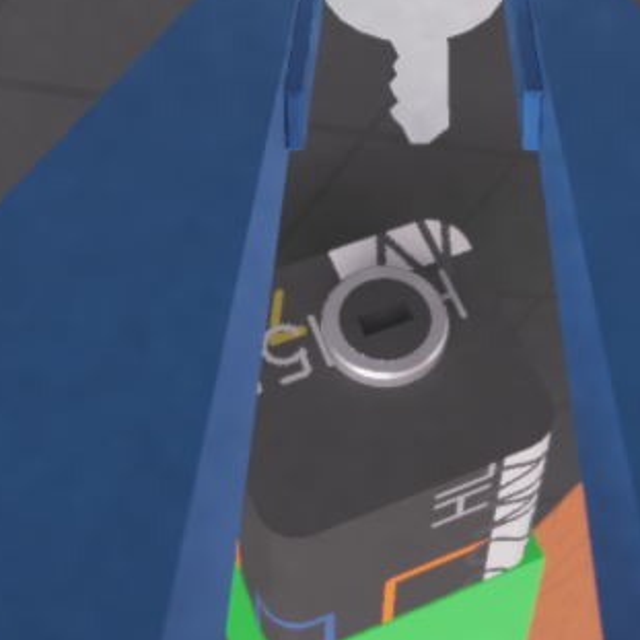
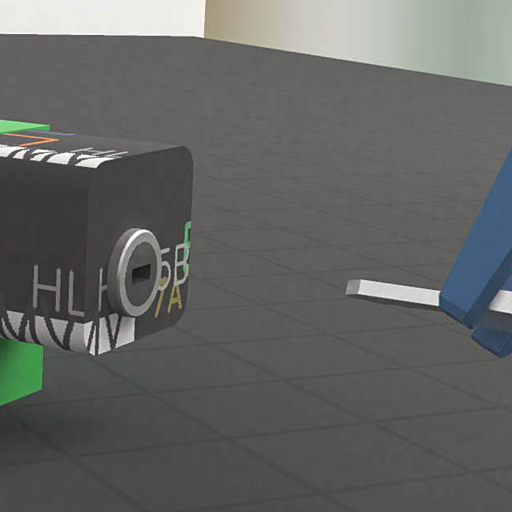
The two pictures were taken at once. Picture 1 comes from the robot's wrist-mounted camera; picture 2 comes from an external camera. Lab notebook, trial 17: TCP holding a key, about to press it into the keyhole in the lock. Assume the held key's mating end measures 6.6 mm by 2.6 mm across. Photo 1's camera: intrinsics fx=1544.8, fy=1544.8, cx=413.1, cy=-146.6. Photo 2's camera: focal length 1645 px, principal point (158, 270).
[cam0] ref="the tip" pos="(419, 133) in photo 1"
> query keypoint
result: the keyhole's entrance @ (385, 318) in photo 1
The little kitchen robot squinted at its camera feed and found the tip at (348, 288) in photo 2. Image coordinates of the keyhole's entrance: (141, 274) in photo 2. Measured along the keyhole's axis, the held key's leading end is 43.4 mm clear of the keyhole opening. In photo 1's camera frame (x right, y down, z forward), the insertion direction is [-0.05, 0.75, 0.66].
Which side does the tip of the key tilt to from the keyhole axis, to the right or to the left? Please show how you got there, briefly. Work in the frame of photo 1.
Tip at (419, 133)
20 mm back along its center line: (415, 18)
If it were straight, that would be at (429, 15)
The difference has a component of 13.4 px to the left
At about 9.37 px/mm, that's 13.4 / 9.37 = 1.4 mm
Its tail end leans asin(1.4 / 20) = 4° that way, so its tip points to the right
=> right

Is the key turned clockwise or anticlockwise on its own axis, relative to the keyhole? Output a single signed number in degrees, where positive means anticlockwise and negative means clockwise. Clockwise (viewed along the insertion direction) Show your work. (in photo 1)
Across its tip, its midline runs from (411, 133) to (428, 133)
Matched to the keyhole, that would run from (411, 136) to (427, 130)
So it's rolled about 23° clockwise
=> -23

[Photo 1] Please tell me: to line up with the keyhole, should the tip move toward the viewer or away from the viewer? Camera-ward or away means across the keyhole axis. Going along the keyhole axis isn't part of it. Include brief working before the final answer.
Photo 1: tip at (419, 133), keyhole at (385, 318)
Photo 2: tip at (348, 288), keyhole at (141, 274)
Let g be the gap along the axis, d the offset away from photo 1's camera, and s the offset to the right in photo 1
s ≈ 2.6 mm
In photo 1 it looks 20.6 mm out along the axis: 0.53 g + 0.85 d - 0.01 s = 20.6
In photo 2 it looks 37.1 mm out along the axis: 0.88 g - 0.11 d - 0.47 s = 37.1
Solving: g = 43.2 mm, d = -2.7 mm
=> away

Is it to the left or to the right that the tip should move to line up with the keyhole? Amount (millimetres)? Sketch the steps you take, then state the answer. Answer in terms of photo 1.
Tip at (419, 133), keyhole at (385, 318)
Gap along the axis ≈ 43.4 mm
Pushed straight in, it lands at (403, 337)
Its miss has a component of 19.6 px to the right
Scale that way ≈ 7.43 px/mm
Offset = 19.6 / 7.43 = 2.6 mm
=> 2.6 mm left

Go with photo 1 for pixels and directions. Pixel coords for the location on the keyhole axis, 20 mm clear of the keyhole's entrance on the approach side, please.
(390, 231)

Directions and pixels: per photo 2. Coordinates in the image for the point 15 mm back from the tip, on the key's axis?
(429, 300)

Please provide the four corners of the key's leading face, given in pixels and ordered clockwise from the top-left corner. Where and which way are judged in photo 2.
(348, 280), (351, 282), (348, 296), (345, 294)

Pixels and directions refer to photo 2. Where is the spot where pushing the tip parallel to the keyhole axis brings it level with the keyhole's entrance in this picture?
(138, 257)
